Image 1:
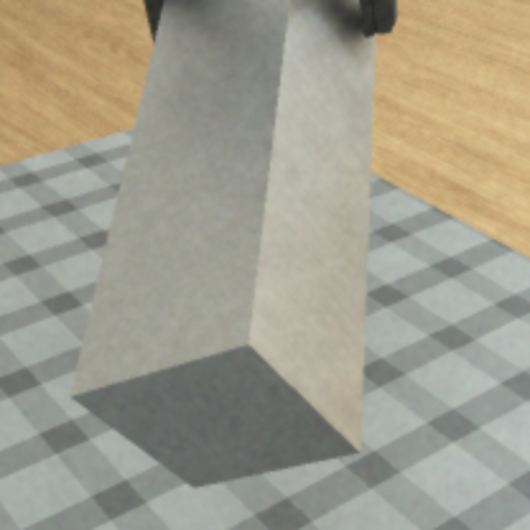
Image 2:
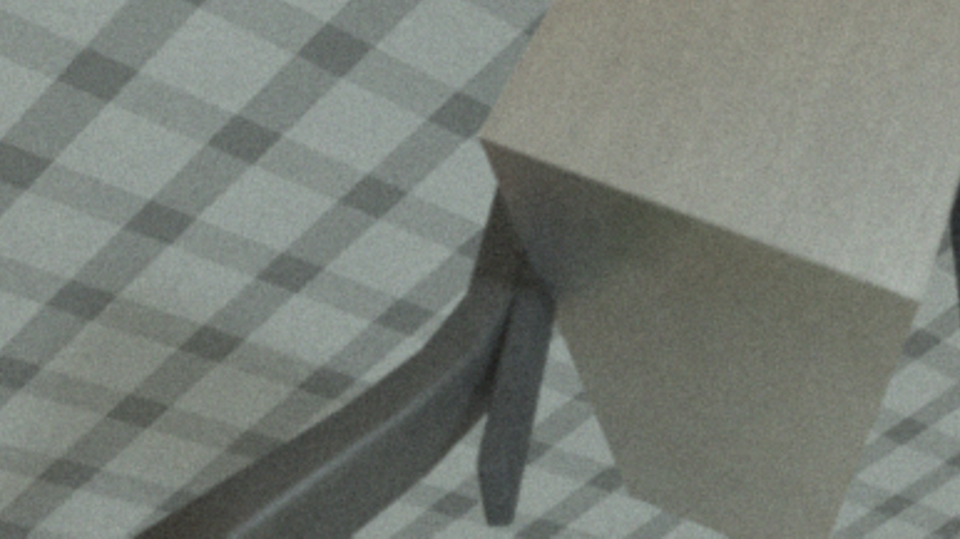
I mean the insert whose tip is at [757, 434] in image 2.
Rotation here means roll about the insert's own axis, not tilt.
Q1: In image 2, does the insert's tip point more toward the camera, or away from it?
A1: Away

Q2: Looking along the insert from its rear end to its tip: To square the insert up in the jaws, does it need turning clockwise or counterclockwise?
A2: Counterclockwise

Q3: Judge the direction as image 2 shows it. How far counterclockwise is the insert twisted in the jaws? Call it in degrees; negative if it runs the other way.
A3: -19

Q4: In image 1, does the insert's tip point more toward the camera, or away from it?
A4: Toward
